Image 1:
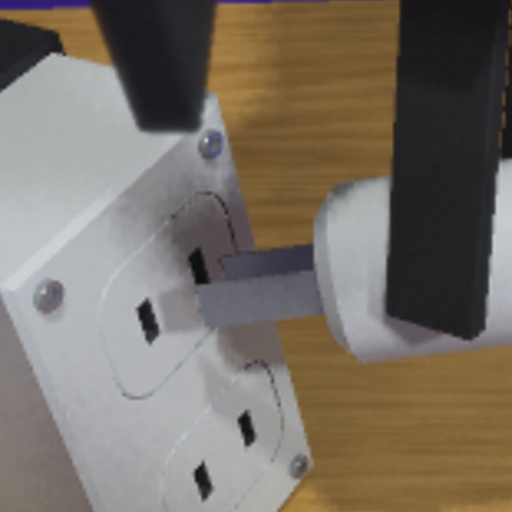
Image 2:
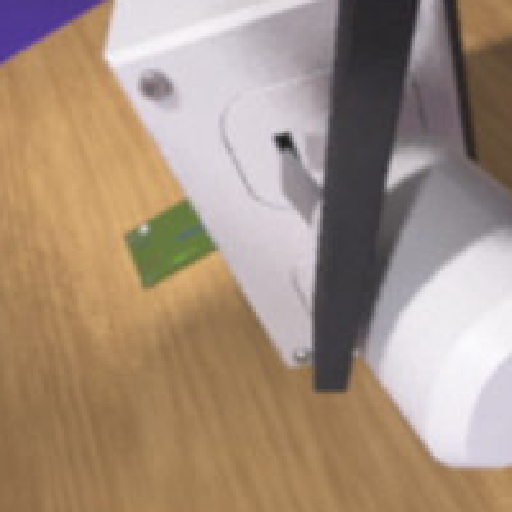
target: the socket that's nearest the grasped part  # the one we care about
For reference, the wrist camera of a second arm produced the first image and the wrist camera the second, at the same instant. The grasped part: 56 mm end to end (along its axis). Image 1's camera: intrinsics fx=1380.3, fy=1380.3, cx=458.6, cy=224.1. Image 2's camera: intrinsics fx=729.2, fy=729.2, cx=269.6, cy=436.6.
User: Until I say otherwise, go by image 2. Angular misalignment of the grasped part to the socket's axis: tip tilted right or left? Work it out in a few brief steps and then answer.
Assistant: Tip at (322, 160)
30 mm back along its center line: (419, 265)
If it were straight, that would be at (325, 320)
The difference has a component of 93.0 px right
At about 7.79 px/mm, that's 93.0 / 7.79 = 11.9 mm
Its rear end leans asin(11.9 / 30) = 23° that way, so its tip points left
So: Left
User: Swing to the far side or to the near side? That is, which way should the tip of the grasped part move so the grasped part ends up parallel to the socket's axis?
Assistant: Near side
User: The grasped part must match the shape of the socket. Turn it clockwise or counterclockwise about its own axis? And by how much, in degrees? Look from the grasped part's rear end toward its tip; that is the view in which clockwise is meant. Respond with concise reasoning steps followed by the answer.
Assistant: Across its tip, its midline runs from (279, 170) to (365, 150)
Matched to the socket, that would run from (282, 184) to (363, 136)
So it's rolled about 20° clockwise
So: Counterclockwise, 20 degrees
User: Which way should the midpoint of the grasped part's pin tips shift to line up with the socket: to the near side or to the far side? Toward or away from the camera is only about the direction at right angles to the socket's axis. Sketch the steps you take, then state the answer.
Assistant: Image 2: tip at (322, 160), socket at (325, 141)
Image 1: tip at (212, 291), socket at (174, 295)
Let g be the gap along the axis, d the offset away from image 2's camera, and s the offset to the right in image 2
s ≈ -0.5 mm
In image 2 it looks 2.6 mm out along the axis: 0.64 g + 0.76 d = 2.6
In image 1 it looks -2.4 mm across the axis (down is positive): 0.8 d - 0.6 s = -2.4
Solving: g = 8.1 mm, d = -3.4 mm
So: Far side
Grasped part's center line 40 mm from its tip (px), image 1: (473, 257)
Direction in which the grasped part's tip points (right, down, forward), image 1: [-0.98, 0.13, 0.17]
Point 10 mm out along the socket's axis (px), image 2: (326, 186)
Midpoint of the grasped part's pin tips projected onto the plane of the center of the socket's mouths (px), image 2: (322, 124)
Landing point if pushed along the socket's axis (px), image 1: (170, 277)
